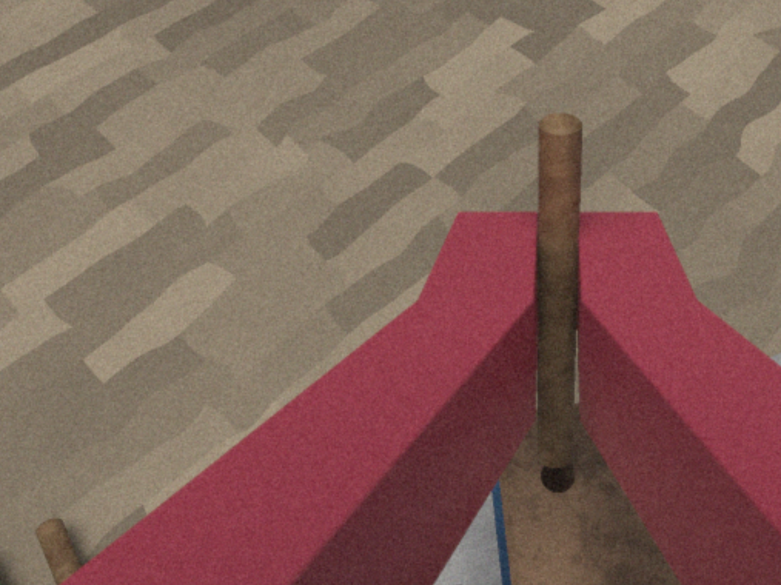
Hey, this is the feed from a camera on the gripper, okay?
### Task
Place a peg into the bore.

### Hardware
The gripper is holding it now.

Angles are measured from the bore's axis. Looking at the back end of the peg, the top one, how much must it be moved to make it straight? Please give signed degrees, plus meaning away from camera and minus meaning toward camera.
-21°

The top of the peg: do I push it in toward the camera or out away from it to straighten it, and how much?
In toward the camera, 21 degrees
